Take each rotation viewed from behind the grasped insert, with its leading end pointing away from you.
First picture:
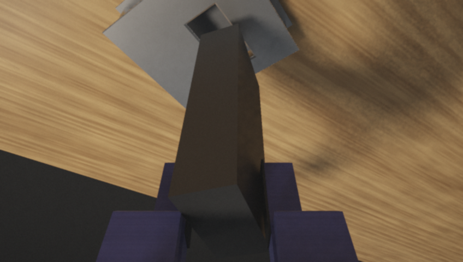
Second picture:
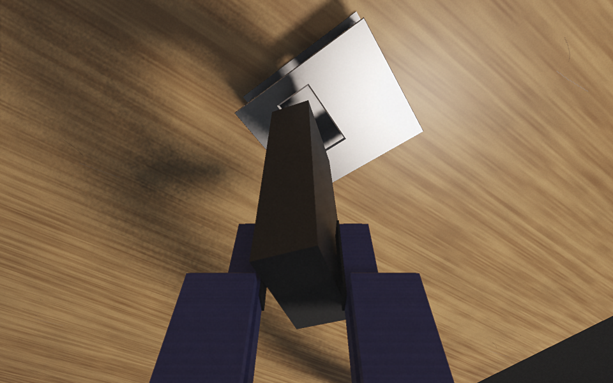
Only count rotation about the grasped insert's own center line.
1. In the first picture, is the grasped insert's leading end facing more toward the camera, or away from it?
Away

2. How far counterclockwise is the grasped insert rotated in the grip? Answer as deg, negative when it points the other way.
18
